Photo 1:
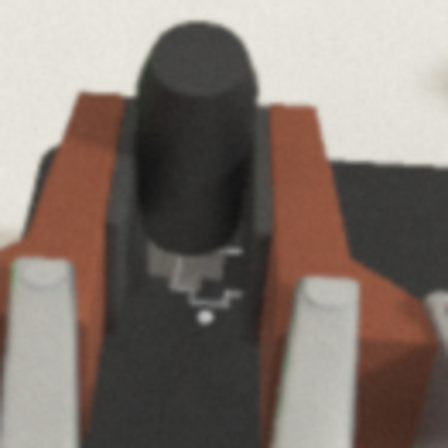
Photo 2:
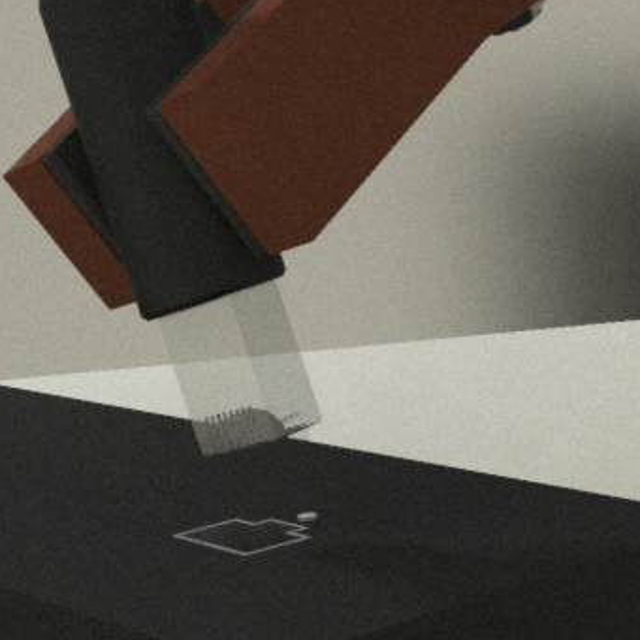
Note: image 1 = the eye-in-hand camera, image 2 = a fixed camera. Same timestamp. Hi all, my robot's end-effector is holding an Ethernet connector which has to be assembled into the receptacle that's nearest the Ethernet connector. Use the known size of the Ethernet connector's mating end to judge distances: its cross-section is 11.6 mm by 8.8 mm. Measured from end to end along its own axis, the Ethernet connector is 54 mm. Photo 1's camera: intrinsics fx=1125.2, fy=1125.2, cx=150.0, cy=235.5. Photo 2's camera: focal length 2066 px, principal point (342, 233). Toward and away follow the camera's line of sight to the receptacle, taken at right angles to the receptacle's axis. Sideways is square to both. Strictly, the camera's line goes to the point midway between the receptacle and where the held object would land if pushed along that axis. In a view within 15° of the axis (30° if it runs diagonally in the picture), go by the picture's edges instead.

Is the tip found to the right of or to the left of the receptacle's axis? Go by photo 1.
Left
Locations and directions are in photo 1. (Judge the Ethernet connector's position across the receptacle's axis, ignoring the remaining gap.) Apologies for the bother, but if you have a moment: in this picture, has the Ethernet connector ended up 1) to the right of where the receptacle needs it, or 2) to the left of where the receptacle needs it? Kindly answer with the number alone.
2
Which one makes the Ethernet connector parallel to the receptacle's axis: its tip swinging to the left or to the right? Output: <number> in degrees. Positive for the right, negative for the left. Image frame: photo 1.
14.9
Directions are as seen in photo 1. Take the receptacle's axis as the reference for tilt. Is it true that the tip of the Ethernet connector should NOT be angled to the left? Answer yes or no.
yes
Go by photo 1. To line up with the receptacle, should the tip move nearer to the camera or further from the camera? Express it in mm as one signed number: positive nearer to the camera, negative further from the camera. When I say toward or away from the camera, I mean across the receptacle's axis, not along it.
-0.4
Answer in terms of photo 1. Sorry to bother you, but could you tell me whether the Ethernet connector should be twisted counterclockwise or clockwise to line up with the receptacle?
Clockwise
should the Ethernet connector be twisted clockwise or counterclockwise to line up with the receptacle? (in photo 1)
clockwise
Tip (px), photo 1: (186, 259)
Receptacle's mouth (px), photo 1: (213, 270)
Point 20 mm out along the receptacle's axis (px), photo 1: (188, 223)
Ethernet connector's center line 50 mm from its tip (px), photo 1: (198, 77)
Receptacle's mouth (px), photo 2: (240, 536)
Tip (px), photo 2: (263, 440)
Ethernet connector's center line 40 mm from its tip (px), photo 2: (137, 63)
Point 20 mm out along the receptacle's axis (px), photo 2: (223, 342)
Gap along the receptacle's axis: 9.8 mm
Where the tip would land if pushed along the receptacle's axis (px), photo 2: (271, 535)
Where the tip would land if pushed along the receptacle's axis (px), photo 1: (198, 281)
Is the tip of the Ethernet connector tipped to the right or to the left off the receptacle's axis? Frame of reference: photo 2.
Right
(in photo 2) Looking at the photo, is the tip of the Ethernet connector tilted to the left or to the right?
To the right.
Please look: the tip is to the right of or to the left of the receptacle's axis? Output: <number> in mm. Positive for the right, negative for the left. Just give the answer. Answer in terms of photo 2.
3.1
